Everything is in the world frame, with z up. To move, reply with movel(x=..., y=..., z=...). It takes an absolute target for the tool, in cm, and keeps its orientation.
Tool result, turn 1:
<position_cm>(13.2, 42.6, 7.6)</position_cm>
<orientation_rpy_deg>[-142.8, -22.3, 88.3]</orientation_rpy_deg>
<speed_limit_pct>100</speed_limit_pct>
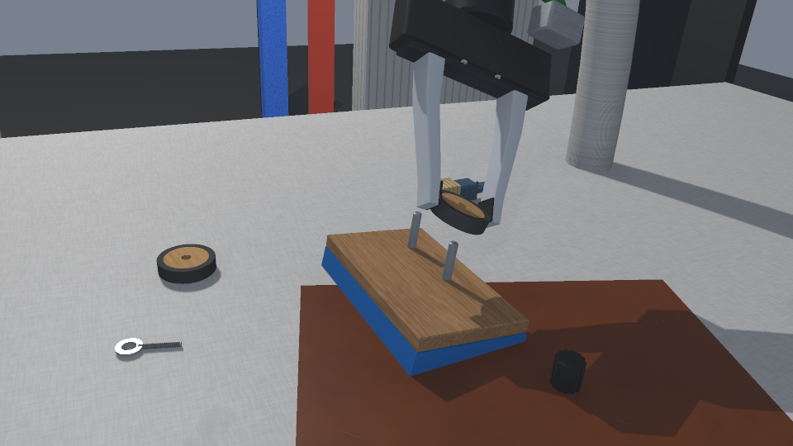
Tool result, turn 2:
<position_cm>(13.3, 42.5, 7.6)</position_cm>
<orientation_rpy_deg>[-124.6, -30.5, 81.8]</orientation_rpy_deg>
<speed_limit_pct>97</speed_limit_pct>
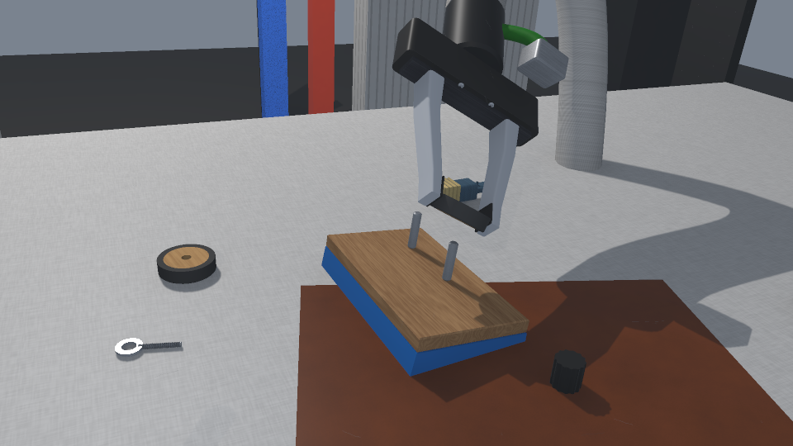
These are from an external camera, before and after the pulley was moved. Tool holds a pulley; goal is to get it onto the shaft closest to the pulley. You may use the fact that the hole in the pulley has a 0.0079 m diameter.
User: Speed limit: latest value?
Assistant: 97%
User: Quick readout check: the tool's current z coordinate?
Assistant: 7.6 cm
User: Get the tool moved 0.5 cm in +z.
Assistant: movel(x=13.3, y=42.5, z=8.1)
